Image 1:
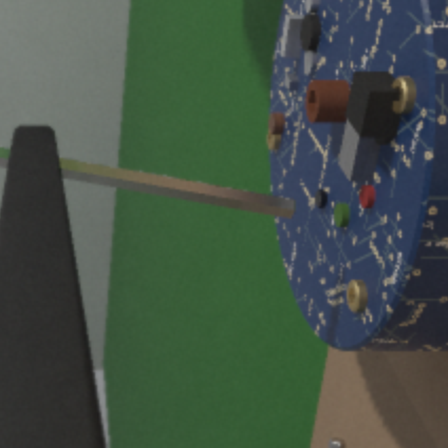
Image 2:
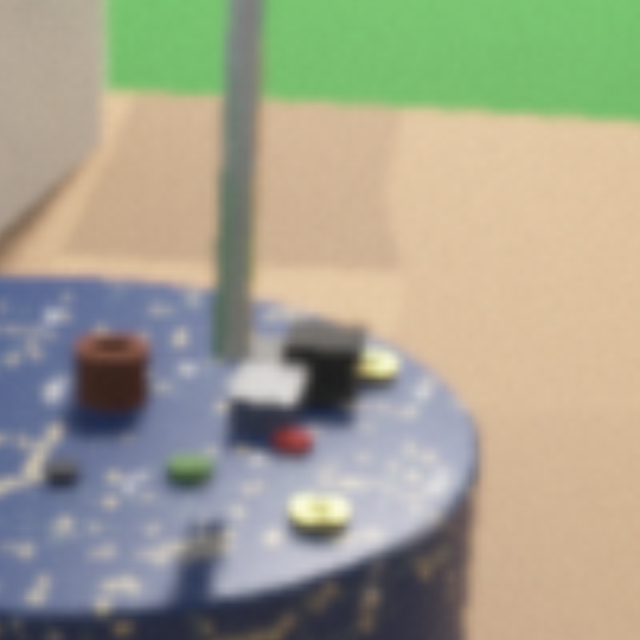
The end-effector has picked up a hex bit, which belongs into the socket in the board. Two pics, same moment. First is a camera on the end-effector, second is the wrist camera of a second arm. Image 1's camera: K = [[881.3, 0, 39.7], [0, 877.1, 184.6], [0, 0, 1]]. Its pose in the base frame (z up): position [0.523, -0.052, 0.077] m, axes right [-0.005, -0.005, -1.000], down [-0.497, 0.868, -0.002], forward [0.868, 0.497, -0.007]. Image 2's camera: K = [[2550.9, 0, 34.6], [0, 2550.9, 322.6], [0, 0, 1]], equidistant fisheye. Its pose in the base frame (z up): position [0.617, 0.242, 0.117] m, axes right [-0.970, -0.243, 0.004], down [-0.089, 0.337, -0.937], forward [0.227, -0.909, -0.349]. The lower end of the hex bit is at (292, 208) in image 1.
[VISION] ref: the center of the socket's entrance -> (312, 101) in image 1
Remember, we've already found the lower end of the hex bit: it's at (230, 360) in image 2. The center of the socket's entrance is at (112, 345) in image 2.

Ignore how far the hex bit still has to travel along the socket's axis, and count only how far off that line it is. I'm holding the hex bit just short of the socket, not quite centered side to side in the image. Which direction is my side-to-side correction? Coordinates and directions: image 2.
Leftward.
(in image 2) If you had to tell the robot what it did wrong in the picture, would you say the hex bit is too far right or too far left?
I'd say it's too far right.
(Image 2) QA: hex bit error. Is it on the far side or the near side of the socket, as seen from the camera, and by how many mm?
Near side, 16.3 mm
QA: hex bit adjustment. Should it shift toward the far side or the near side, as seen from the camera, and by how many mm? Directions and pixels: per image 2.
Far side, 16.3 mm
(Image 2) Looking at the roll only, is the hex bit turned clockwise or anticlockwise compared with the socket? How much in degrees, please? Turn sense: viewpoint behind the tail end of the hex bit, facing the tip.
Unclear from this view: probably between 18 degrees clockwise and 20 degrees anticlockwise. I'd look again from closer, or from another side.
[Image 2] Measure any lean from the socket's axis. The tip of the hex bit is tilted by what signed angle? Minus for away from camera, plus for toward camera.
+11°
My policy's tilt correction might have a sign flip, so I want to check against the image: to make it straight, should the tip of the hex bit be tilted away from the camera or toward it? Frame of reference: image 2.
The tip should be tilted away from the camera.
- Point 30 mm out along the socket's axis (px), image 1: (143, 100)
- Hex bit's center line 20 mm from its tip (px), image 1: (180, 188)
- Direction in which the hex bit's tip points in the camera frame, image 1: [0.98, 0.17, 0.09]
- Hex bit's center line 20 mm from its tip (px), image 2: (240, 143)
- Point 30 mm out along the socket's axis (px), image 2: (116, 49)
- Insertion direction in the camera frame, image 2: [0.00, 0.94, 0.35]
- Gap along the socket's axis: 5.0 mm
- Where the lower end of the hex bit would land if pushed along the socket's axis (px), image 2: (228, 410)
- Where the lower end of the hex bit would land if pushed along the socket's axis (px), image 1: (321, 208)
